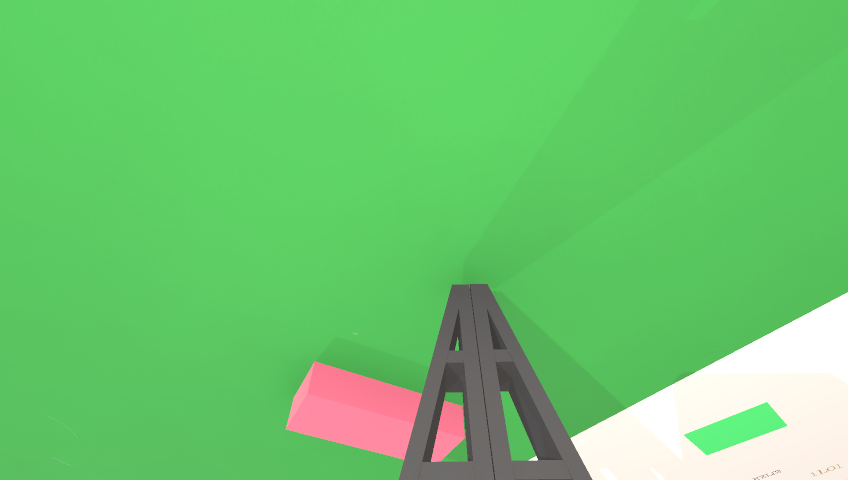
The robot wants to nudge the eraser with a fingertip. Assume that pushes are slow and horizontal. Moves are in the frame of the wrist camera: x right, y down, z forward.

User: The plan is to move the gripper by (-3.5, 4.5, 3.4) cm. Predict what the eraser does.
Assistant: It slides, and turns counterclockwise by about 30° (seen from above).

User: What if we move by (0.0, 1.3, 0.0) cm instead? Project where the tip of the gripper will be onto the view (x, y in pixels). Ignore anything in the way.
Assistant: (469, 349)

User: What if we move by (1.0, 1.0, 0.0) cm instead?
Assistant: (507, 338)

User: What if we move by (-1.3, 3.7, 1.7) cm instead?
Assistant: (417, 416)
